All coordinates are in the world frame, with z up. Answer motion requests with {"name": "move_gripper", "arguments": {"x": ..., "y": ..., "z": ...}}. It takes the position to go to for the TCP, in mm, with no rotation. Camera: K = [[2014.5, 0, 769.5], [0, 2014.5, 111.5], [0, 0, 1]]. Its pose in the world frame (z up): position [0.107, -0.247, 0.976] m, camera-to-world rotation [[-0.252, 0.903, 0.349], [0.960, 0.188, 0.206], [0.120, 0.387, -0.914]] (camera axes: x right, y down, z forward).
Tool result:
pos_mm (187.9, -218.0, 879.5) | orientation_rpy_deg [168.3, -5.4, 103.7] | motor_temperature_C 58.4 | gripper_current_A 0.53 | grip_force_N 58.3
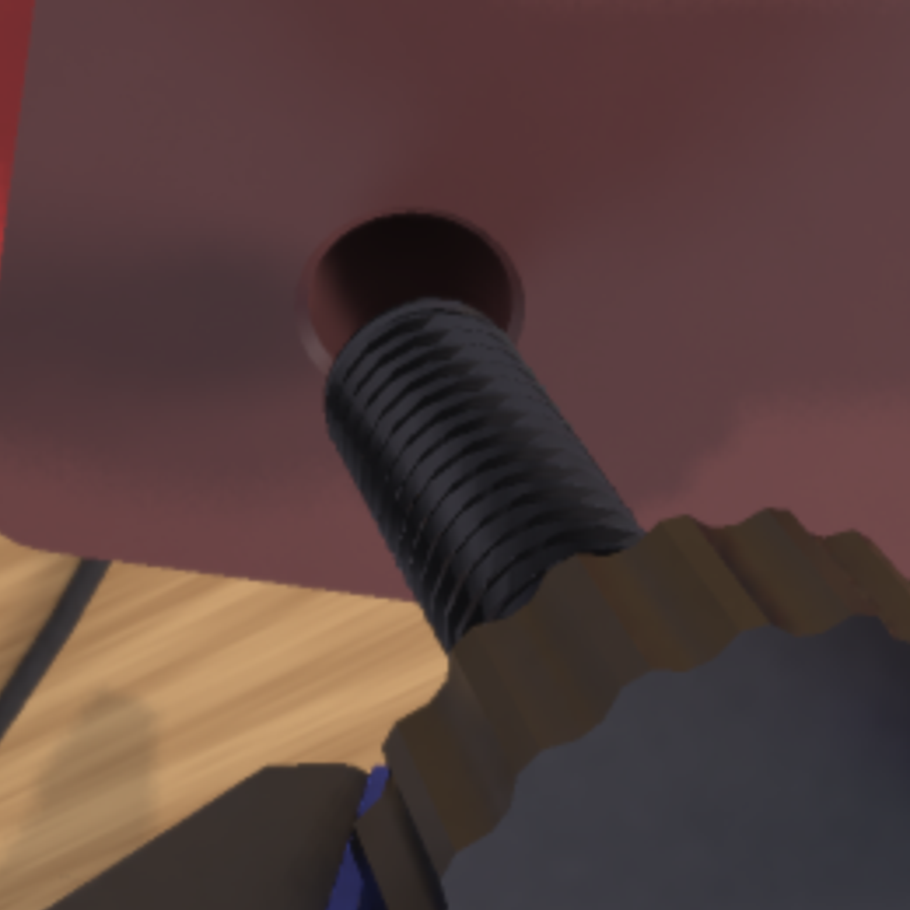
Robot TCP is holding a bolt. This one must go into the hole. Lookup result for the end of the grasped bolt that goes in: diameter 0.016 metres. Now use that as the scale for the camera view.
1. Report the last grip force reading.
58.3 N
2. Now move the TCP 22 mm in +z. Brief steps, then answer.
Now at (187.9, -218.0, 879.5)
Move by (0.0, 0.0, 22.0)
x: 187.9 + 0.0 = 187.9
y: -218.0 + 0.0 = -218.0
z: 879.5 + 22.0 = 901.5
Answer: {"name": "move_gripper", "arguments": {"x": 187.9, "y": -218.0, "z": 901.5}}
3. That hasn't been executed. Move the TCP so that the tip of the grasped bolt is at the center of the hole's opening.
{"name": "move_gripper", "arguments": {"x": 187.2, "y": -219.1, "z": 868.9}}
